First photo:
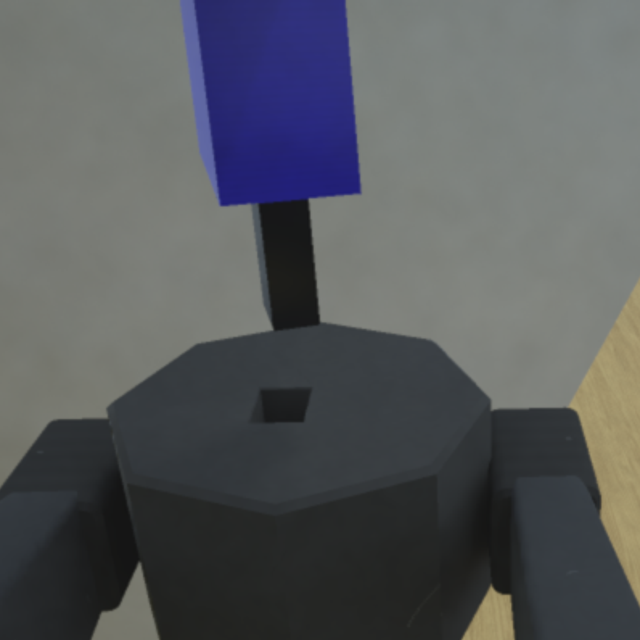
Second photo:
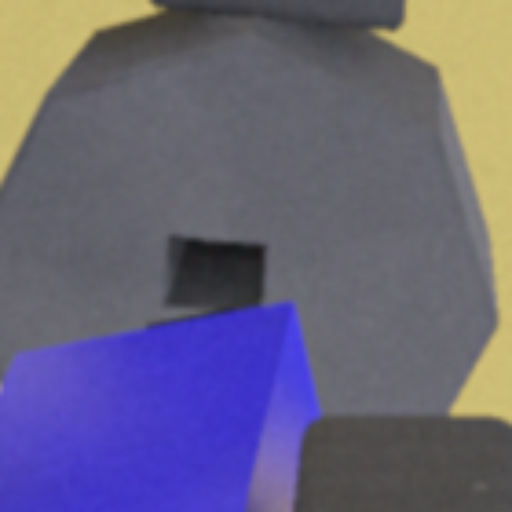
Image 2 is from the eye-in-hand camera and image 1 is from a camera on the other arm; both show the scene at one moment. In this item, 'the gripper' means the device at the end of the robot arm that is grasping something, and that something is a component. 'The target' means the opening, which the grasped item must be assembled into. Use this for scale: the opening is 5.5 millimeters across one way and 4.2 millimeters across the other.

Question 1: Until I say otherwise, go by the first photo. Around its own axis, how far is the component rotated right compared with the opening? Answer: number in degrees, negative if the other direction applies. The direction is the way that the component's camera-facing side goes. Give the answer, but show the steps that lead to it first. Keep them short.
Across its tip, its midline runs from (268, 319) to (314, 313)
Matched to the opening, that would run from (268, 316) to (314, 315)
So it's rolled about 17° right
So: 17
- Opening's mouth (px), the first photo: (281, 404)
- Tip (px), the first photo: (291, 316)
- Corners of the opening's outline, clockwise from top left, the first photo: (260, 388), (311, 387), (303, 421), (249, 422)
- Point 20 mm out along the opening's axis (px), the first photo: (251, 157)
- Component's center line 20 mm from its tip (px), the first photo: (261, 41)
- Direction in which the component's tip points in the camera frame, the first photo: [-0.03, 0.87, 0.49]
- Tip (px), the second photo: (199, 343)
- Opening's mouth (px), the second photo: (214, 275)
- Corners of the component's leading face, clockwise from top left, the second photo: (147, 322), (236, 305), (251, 365), (163, 382)
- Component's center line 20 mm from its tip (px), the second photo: (157, 479)
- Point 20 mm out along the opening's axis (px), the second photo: (178, 390)
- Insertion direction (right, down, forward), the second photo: [-0.10, -0.32, 0.94]
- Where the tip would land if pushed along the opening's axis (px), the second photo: (212, 302)
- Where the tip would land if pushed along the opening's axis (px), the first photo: (301, 404)
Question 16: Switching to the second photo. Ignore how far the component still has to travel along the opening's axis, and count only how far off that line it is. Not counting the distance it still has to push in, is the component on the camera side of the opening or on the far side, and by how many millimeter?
On the far side, 1.6 mm.
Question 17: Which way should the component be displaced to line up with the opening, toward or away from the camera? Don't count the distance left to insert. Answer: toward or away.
toward
